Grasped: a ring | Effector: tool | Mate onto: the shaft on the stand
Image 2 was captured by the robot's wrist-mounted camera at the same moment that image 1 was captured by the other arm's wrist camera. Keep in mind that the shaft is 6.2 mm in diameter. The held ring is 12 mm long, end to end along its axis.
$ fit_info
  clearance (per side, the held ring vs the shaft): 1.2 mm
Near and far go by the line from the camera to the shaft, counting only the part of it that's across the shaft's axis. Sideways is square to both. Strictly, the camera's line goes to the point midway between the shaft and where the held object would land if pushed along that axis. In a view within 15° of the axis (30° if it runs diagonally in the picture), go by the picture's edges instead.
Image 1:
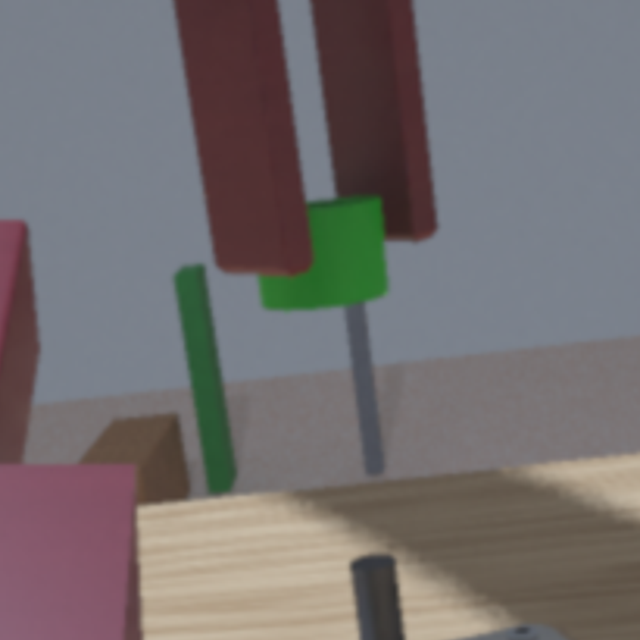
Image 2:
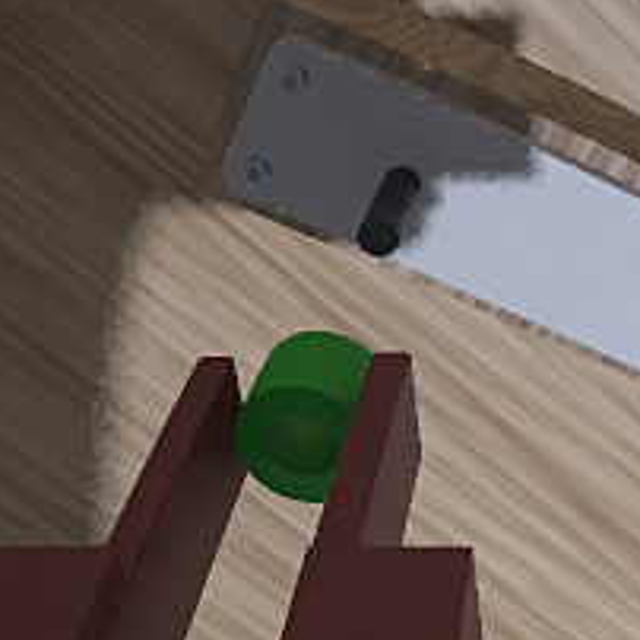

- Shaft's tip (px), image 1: [372, 561]
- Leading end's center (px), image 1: [325, 299]
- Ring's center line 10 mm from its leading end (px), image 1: [316, 219]
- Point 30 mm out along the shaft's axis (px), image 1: [343, 338]
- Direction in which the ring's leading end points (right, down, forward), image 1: [0.11, 0.96, 0.27]
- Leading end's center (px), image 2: [326, 387]
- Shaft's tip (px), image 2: [378, 238]
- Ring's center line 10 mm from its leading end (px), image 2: [305, 437]
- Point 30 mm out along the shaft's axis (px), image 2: [331, 348]
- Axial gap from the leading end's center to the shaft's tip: 34.8 mm
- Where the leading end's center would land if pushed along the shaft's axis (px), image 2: [379, 254]
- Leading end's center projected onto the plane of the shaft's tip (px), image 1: [359, 558]
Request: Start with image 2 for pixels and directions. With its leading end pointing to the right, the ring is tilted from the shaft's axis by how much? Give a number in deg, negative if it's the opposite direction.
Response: 1
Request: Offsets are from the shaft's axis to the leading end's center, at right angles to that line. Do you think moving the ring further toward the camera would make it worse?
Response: No
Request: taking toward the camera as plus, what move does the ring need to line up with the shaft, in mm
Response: +2.3 mm
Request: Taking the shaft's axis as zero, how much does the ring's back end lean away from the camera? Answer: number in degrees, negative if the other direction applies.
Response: 1
